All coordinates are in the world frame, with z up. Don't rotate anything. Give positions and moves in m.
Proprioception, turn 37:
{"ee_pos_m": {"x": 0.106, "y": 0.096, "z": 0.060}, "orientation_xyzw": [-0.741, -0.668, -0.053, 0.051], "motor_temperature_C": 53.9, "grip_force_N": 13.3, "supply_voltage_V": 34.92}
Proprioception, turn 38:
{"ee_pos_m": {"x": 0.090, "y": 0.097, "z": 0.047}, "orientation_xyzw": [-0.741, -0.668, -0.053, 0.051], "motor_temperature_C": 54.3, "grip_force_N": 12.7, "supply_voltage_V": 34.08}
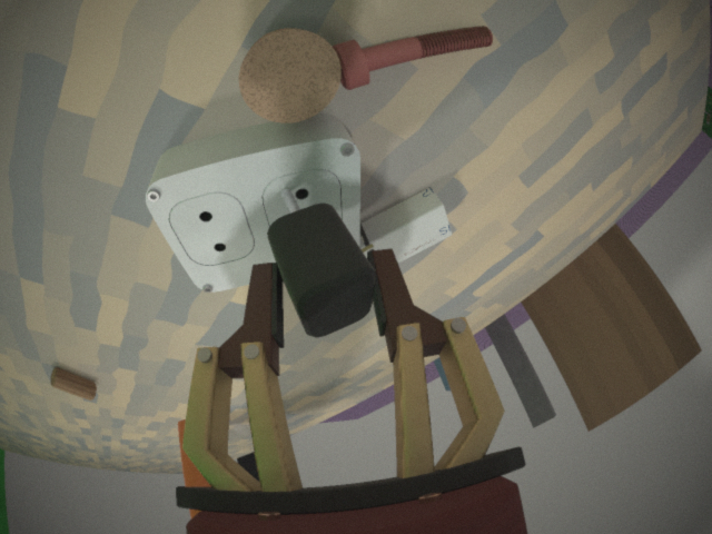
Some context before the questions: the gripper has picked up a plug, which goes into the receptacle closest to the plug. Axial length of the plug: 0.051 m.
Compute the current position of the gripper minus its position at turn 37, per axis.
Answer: {"x": -0.016, "y": 0.001, "z": -0.013}
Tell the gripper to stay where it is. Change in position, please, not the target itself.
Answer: {"x": 0.000, "y": 0.000, "z": 0.000}
